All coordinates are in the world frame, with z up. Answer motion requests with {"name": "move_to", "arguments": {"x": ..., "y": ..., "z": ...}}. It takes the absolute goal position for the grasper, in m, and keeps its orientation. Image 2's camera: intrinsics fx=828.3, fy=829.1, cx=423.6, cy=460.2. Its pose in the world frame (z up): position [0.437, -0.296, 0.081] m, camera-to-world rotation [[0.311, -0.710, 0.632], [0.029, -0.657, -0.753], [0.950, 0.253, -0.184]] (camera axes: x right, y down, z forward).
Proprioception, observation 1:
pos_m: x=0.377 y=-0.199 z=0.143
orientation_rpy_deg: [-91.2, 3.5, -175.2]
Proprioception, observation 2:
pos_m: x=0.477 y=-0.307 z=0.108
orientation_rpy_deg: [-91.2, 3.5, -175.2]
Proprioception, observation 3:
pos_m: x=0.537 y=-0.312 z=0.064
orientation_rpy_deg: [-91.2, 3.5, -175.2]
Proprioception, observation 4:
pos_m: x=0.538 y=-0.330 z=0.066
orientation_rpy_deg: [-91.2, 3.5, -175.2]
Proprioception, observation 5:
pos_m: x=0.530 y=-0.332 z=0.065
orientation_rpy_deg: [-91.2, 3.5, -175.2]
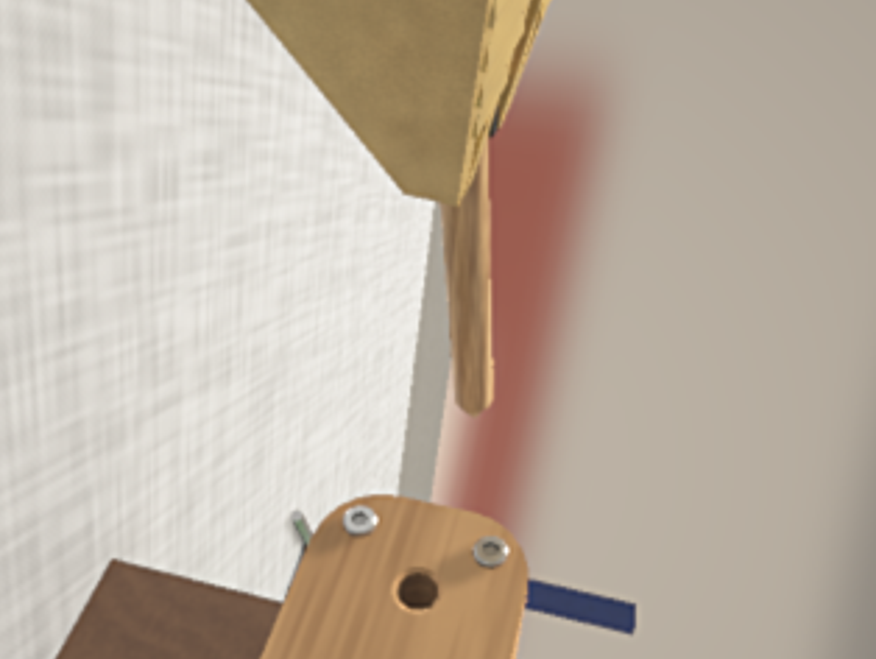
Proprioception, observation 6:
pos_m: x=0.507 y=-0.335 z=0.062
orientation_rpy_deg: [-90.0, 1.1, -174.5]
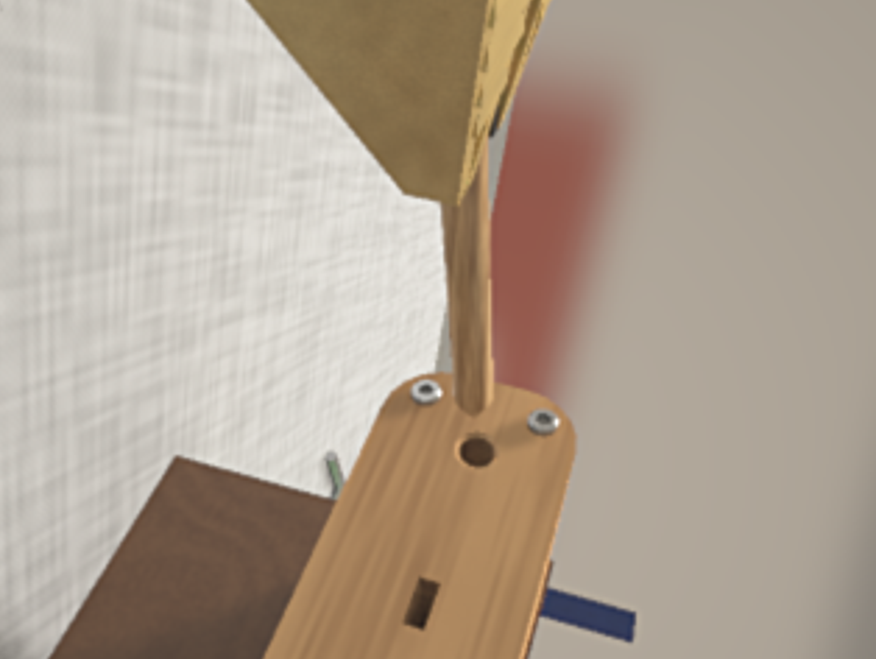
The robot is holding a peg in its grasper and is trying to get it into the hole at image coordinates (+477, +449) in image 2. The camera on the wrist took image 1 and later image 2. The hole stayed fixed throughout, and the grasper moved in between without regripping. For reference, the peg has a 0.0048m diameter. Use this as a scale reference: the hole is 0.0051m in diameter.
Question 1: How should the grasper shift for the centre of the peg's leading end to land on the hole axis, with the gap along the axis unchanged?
{"name": "move_to", "arguments": {"x": 0.507, "y": -0.335, "z": 0.063}}

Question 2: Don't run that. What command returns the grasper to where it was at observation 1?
{"name": "move_to", "arguments": {"x": 0.377, "y": -0.199, "z": 0.143}}
